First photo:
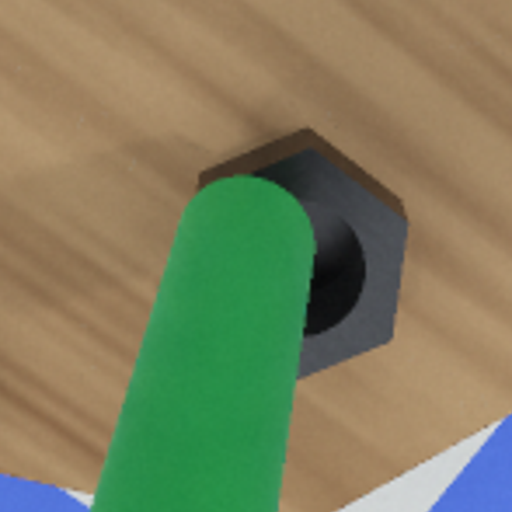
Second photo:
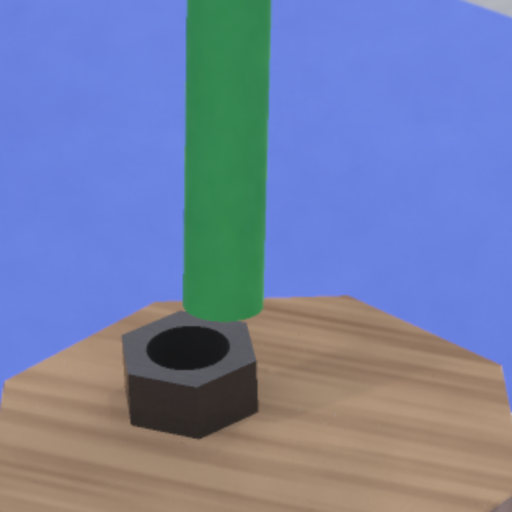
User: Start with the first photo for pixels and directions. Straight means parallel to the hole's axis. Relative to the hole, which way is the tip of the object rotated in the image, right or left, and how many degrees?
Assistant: Right, 5.0 degrees

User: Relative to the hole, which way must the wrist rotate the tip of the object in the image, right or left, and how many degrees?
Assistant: Left, 5.0 degrees

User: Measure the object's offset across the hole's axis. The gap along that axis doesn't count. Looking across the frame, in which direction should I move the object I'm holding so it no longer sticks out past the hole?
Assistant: To the right.

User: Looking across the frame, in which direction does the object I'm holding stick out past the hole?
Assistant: To the left.

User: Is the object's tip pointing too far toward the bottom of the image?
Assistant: No

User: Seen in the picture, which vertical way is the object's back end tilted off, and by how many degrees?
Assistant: Down, 5.4°

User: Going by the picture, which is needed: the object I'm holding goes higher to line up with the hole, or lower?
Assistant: lower

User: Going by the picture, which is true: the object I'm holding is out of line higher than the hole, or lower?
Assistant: higher
